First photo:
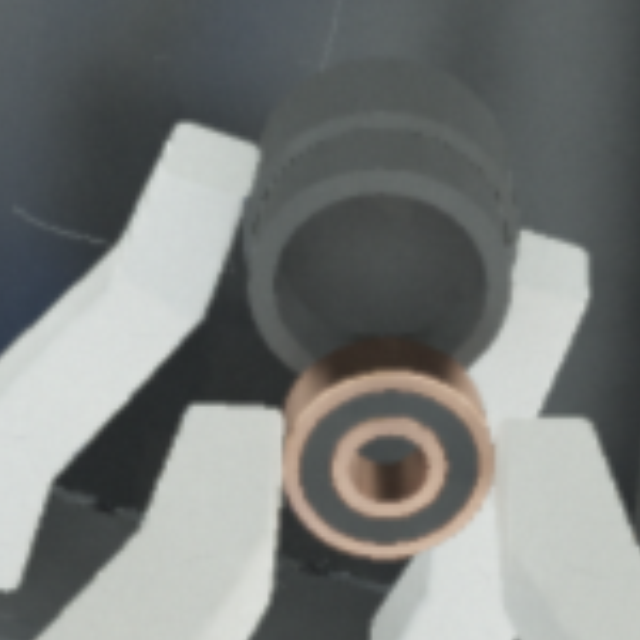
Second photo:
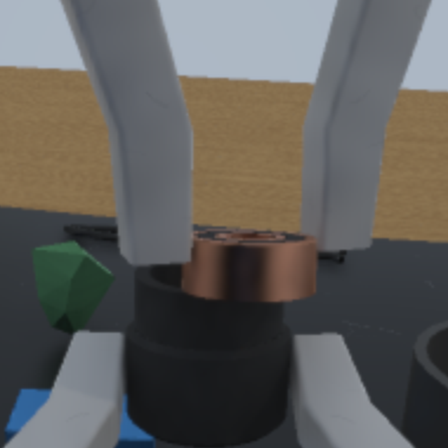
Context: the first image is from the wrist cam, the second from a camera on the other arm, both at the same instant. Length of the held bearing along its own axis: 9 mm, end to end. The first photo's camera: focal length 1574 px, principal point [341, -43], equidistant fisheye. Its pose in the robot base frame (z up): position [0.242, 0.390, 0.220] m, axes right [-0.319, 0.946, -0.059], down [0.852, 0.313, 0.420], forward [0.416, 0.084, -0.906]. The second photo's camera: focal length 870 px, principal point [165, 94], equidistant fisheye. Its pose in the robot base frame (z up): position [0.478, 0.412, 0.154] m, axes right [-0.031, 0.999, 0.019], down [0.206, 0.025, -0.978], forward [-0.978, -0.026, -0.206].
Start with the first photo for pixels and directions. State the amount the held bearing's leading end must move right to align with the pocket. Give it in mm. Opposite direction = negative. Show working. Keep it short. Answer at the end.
Leading end at [384, 429], pocket at [380, 288]
Gap along the axis ≈ 1.5 mm
Pushed straight in, it lands at [384, 421]
Its miss has a component of 5.4 px right
Scale that way ≈ 9.65 px/mm
Offset = 5.4 / 9.65 = 0.6 mm
Answer: -0.6

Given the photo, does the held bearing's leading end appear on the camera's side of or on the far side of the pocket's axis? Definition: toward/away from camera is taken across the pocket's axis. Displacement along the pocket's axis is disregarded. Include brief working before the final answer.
The first photo: leading end at [384, 429], pocket at [380, 288]
The second photo: leading end at [248, 289], pocket at [210, 272]
Let g be the gap along the axis, d the offset away from the first photo's camera, and s the offset to the right in the first photo
s ≈ 0.6 mm
In the first photo it looks 15.0 mm out along the axis: 0.49 g + 0.87 d = 15.0
In the second photo it looks -2.7 mm out along the axis: 0.96 g - 0.26 d + 0.1 s = -2.7
Solving: g = 1.6 mm, d = 16.4 mm
Answer: far side

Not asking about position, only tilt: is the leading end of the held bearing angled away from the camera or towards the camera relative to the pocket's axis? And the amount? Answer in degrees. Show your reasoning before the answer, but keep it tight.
If it were straight, the held bearing would be seen about 35° from end-on
It's seen about 28° from end-on
Its tail end leans 35 - 28 = 7° towards the camera, so its leading end points away from the camera
Answer: away, 7°

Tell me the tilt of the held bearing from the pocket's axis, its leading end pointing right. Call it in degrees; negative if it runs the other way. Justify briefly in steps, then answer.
Leading end at [384, 429]
10 mm back along its center line: [389, 475]
If it were straight, that would be at [384, 485]
The difference has a component of 5.3 px right
At about 10.04 px/mm, that's 5.3 / 10.04 = 0.5 mm
Its tail end leans asin(0.5 / 10) = 3° that way, so its leading end points left
Answer: -3

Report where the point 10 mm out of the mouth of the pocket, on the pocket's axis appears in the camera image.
[380, 339]

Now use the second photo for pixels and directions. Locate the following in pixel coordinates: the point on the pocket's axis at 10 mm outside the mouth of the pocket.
[211, 218]

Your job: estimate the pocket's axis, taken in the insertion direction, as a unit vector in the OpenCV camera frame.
[-0.01, 1.00, 0.07]

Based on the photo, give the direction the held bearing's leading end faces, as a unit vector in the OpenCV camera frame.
[-0.03, 1.00, -0.05]

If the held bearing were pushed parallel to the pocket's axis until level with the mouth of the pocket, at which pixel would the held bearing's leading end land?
[248, 298]
